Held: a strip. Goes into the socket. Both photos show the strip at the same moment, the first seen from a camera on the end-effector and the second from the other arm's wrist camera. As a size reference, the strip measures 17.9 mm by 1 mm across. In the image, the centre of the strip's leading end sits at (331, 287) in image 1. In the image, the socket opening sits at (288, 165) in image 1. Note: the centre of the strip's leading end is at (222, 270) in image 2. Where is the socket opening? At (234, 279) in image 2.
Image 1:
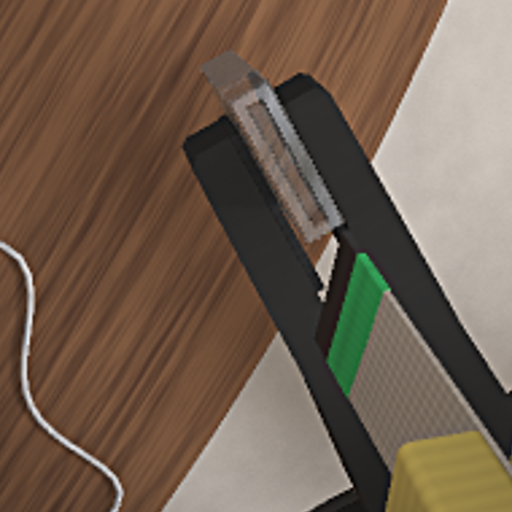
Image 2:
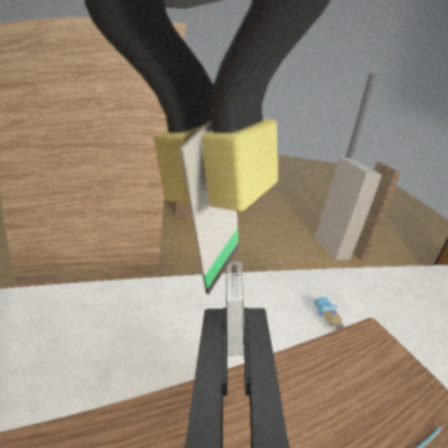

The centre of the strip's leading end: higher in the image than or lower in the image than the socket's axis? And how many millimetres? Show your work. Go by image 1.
Tip at (331, 287), socket at (288, 165)
Gap along the axis ≈ 11.9 mm
Pushed straight in, it lands at (305, 249)
Its miss has a component of 85.4 px toward the bottom of the picture
Scale that way ≈ 7.2 px/mm
Offset = 85.4 / 7.2 = 11.9 mm
Answer: 11.9 mm lower
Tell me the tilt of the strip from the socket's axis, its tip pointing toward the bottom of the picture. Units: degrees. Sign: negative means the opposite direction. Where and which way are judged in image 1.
-19
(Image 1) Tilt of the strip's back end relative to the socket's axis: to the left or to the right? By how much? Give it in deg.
9° right
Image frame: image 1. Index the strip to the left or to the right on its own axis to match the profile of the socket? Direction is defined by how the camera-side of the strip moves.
Left
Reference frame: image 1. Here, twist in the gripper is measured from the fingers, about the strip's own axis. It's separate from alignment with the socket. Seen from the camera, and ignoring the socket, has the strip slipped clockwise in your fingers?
Yes
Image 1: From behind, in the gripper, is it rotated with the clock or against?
with
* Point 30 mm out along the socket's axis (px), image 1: (368, 258)
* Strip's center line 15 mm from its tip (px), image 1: (388, 380)
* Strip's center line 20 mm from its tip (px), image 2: (218, 225)
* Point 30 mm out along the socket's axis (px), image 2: (232, 197)
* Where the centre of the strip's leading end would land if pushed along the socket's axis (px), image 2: (223, 301)
